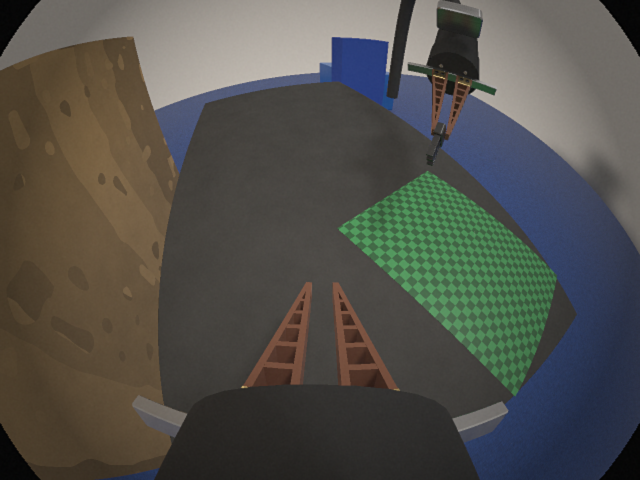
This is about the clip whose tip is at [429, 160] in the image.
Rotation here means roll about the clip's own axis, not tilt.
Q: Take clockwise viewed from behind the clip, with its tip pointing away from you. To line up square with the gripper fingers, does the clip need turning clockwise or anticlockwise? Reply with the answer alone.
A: anticlockwise
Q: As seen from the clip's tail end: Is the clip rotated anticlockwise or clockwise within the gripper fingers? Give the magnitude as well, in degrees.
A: clockwise, 9 degrees
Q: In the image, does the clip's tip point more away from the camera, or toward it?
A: toward
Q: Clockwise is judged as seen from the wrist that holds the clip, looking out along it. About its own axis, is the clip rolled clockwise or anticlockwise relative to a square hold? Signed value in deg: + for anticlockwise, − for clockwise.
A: -9
